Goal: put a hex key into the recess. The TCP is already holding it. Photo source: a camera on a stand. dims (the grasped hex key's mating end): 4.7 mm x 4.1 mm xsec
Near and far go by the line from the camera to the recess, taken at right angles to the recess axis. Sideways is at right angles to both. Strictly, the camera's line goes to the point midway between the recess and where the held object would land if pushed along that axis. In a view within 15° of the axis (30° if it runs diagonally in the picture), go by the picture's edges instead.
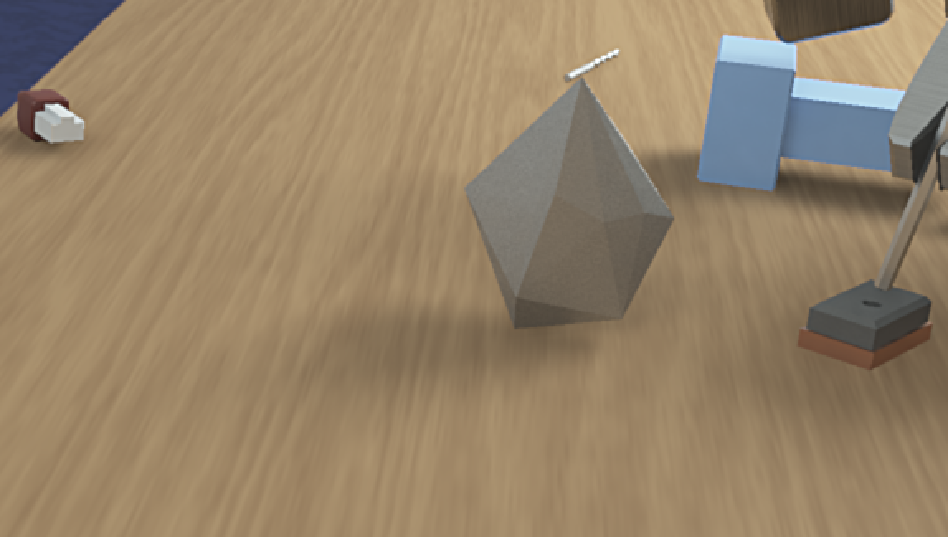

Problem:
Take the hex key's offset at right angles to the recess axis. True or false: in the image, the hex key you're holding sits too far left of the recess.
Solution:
False
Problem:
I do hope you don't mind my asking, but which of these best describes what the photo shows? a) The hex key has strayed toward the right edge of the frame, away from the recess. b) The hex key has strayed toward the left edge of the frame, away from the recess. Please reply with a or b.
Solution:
a
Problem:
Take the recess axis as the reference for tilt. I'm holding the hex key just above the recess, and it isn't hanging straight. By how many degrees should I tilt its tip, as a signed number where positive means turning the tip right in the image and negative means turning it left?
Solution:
10°
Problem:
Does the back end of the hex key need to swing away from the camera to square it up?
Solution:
Yes
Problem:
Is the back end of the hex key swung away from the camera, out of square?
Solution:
No
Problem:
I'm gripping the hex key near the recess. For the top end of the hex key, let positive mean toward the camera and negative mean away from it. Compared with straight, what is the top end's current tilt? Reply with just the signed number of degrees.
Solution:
4
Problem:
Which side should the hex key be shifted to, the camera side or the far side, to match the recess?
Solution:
The camera side, 3.7 mm.
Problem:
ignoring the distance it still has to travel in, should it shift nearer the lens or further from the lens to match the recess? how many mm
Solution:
nearer the lens, 3.7 mm
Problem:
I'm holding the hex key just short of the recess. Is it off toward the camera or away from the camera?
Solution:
It's off away from the camera.
